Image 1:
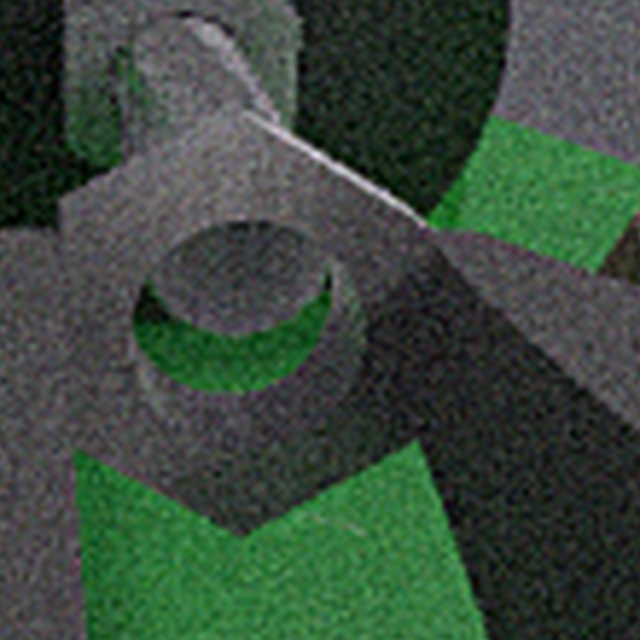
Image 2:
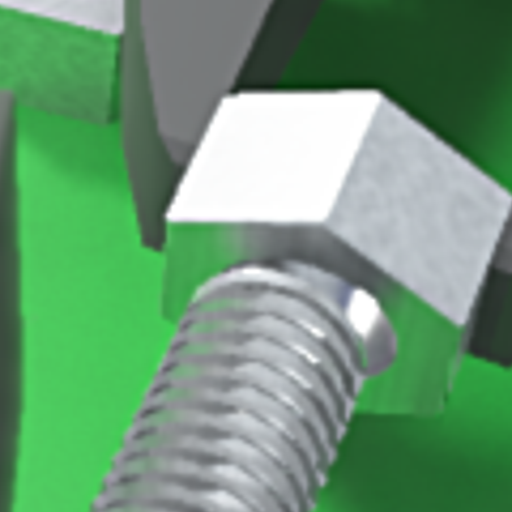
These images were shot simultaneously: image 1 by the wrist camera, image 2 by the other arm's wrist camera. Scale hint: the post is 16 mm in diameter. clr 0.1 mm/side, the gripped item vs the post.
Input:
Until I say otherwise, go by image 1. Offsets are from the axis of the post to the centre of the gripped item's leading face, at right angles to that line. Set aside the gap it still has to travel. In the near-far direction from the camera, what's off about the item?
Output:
It's too far from the camera.
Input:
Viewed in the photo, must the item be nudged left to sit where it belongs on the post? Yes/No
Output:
No
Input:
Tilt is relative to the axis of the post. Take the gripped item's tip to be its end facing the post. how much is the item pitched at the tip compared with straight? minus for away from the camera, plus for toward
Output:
-11°
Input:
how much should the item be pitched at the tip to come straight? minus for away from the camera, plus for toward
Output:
+11°
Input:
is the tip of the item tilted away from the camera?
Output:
yes
